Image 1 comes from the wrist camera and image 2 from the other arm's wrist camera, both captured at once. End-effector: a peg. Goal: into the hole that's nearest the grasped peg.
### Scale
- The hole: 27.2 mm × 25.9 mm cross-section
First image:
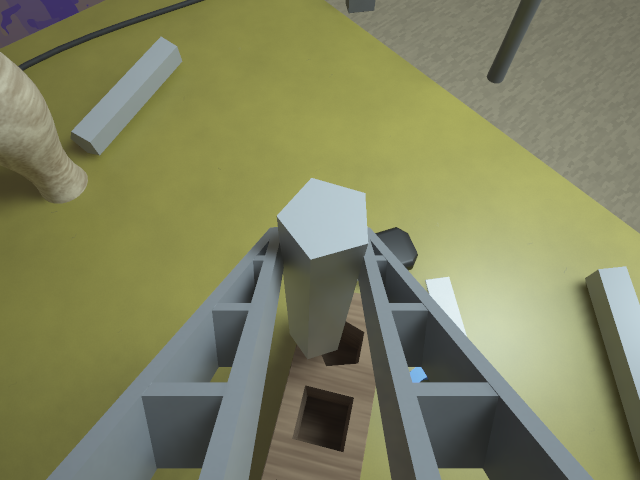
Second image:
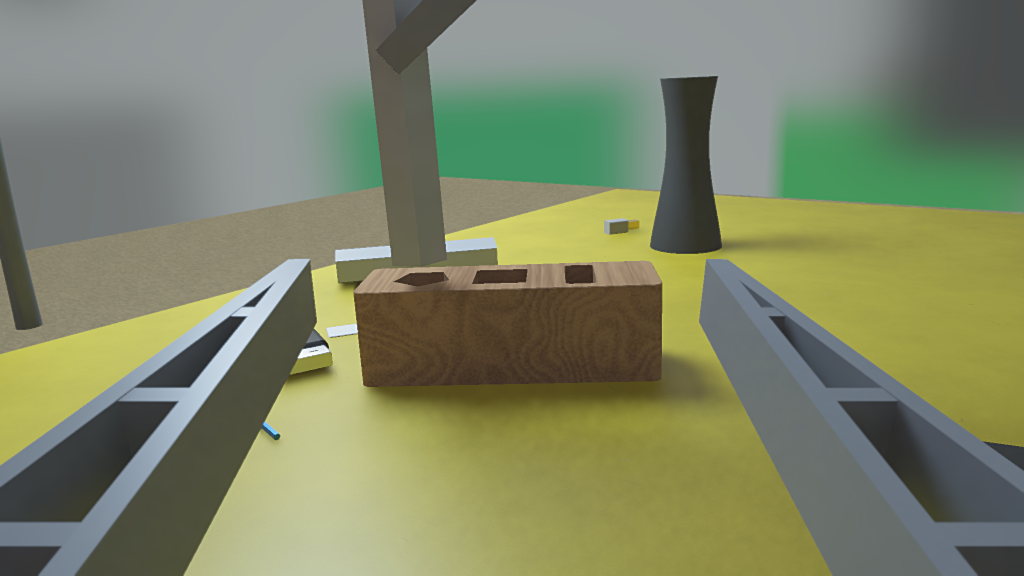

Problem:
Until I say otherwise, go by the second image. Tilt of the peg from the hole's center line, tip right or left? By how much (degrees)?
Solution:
right, 1 deg
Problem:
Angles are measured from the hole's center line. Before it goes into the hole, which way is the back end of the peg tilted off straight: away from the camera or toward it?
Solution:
The back end is tilted 2° away from the camera.
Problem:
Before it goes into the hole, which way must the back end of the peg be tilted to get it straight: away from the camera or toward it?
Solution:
The back end must be tilted 2° toward the camera.
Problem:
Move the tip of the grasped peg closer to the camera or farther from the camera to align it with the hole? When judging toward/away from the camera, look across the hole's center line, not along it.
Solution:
farther
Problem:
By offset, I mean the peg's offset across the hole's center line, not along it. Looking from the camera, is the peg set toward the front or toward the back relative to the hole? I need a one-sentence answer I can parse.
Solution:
It is set toward the front.
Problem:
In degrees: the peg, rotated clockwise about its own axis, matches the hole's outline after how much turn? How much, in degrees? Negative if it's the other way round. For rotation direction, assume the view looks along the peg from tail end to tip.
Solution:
13
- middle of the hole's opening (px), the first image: [339, 342]
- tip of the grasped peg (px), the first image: [315, 334]
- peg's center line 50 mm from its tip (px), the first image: [318, 300]
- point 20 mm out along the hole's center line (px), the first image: [341, 332]
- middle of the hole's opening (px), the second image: [422, 278]
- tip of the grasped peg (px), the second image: [419, 261]
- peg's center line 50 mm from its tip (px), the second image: [408, 151]
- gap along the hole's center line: 12 mm
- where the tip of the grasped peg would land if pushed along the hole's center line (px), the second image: [421, 285]
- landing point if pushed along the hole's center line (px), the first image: [316, 339]
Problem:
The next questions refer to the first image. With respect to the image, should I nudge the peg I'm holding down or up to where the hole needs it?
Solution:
down
